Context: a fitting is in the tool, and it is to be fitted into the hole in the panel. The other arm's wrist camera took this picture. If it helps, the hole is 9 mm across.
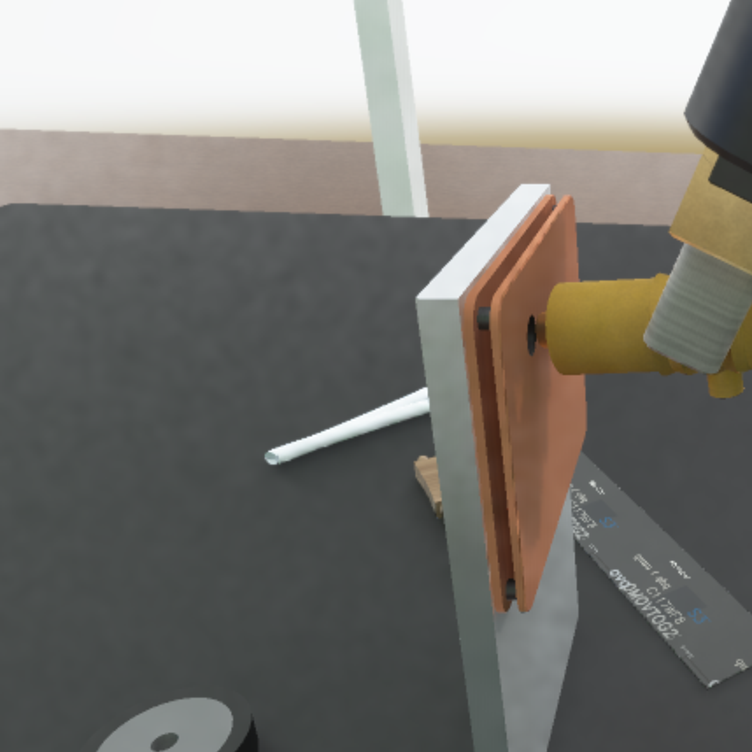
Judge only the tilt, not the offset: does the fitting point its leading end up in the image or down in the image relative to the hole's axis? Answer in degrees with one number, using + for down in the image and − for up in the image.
3.0

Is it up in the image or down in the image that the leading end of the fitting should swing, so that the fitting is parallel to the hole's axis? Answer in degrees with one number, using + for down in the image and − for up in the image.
-3.0

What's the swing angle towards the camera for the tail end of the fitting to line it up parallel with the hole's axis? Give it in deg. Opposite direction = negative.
-11.2

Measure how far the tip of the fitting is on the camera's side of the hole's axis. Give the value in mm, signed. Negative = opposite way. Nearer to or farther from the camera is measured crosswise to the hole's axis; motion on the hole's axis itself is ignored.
-3

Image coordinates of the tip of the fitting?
(542, 330)

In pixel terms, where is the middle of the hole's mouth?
(531, 335)

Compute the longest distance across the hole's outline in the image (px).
38

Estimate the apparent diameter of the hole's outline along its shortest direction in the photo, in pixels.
8

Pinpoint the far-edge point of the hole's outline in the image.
(535, 335)

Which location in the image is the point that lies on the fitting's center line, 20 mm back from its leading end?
(623, 326)

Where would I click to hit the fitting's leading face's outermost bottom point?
(543, 347)

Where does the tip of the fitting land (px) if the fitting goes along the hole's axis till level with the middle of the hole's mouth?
(534, 329)

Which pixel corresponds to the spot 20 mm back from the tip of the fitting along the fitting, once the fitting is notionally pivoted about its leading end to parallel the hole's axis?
(626, 330)
